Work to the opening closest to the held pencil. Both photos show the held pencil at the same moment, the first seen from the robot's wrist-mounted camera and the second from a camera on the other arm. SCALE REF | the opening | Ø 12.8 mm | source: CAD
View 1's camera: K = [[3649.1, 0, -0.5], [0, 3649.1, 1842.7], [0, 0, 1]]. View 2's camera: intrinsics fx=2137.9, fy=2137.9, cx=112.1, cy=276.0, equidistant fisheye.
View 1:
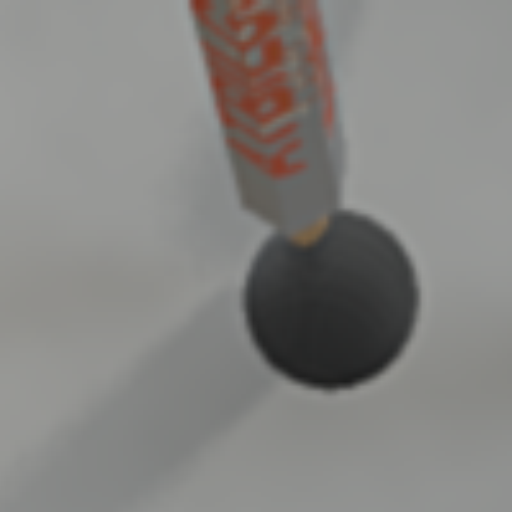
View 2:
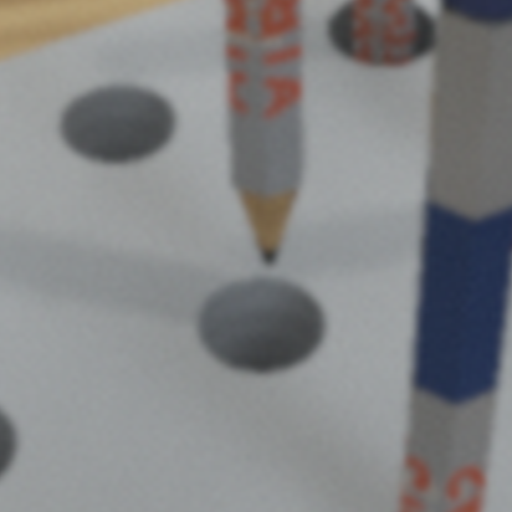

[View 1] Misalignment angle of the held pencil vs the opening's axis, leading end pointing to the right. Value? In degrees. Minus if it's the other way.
11
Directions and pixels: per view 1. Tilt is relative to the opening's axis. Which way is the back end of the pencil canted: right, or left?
It's canted left.
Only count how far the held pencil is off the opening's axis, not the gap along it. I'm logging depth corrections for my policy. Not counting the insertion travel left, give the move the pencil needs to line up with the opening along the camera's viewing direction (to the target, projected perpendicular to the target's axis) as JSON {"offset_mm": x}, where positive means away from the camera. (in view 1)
{"offset_mm": -2}
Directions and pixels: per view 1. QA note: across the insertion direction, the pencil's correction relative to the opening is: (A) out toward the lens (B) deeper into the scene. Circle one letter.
A
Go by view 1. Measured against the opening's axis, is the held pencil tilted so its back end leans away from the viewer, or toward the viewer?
away
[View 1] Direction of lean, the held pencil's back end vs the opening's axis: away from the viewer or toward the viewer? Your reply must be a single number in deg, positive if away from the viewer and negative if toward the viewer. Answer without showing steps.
3
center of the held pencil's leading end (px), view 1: (308, 243)
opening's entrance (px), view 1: (331, 299)
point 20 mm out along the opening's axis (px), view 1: (355, 205)
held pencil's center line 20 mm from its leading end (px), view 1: (280, 116)
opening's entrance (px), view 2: (261, 324)
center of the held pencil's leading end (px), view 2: (269, 264)
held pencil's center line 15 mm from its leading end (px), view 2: (266, 134)
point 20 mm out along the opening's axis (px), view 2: (261, 177)
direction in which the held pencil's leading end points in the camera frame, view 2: [0.06, 0.81, 0.58]
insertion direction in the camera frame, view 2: [0.05, 0.69, 0.72]
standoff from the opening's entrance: 5 mm
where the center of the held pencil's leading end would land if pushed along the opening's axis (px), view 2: (269, 302)
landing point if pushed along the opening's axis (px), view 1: (303, 267)
